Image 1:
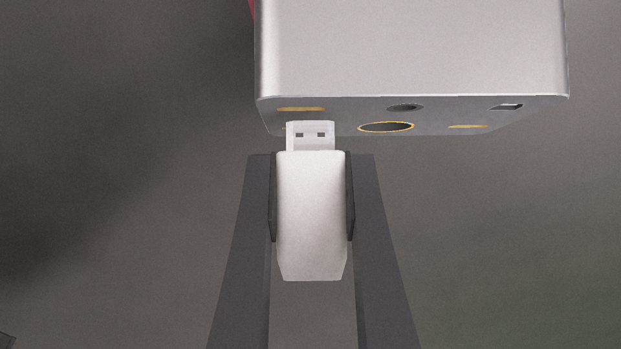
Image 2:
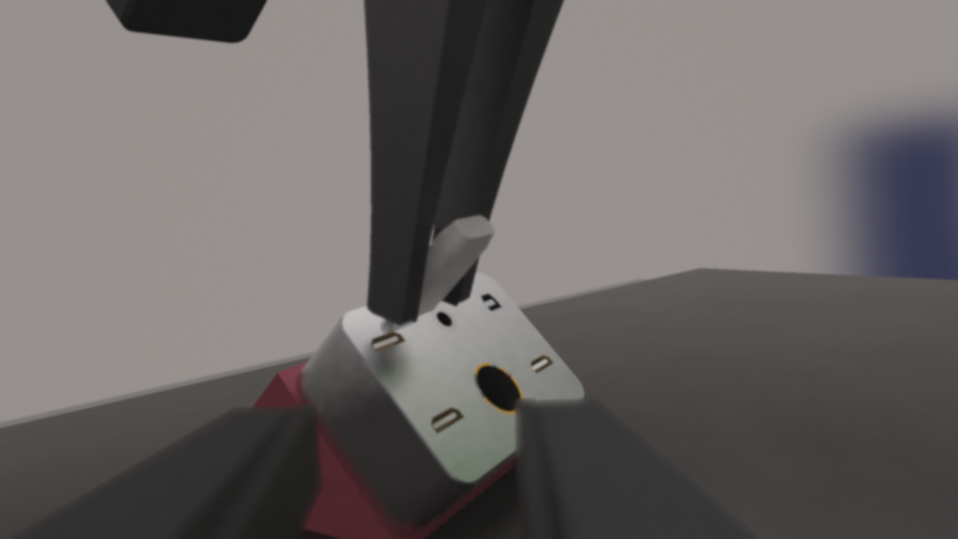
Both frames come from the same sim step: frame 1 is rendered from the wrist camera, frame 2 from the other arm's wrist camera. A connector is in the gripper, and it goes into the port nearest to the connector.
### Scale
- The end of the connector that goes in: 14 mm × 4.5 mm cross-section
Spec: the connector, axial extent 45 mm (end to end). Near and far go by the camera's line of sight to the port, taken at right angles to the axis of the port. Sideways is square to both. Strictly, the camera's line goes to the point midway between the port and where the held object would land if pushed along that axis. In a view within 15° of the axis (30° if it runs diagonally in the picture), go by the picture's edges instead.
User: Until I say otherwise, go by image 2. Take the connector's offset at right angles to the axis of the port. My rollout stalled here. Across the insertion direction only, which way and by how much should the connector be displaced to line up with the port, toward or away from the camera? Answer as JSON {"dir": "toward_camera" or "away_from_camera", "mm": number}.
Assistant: {"dir": "toward_camera", "mm": 3.2}
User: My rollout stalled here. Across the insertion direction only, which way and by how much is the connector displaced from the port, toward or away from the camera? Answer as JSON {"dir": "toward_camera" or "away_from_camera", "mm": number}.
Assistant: {"dir": "away_from_camera", "mm": 3.2}
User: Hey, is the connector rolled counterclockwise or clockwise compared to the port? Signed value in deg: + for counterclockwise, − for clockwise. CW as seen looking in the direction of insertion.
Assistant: 1
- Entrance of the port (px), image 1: (301, 108)
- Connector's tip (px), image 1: (310, 121)
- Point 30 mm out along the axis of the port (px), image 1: (302, 210)
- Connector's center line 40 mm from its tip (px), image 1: (312, 260)
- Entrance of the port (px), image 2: (387, 340)
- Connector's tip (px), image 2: (394, 324)
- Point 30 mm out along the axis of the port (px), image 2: (438, 279)
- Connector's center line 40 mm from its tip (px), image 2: (465, 238)
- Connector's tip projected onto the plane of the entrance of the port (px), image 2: (387, 332)
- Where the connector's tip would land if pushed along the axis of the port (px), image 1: (310, 106)
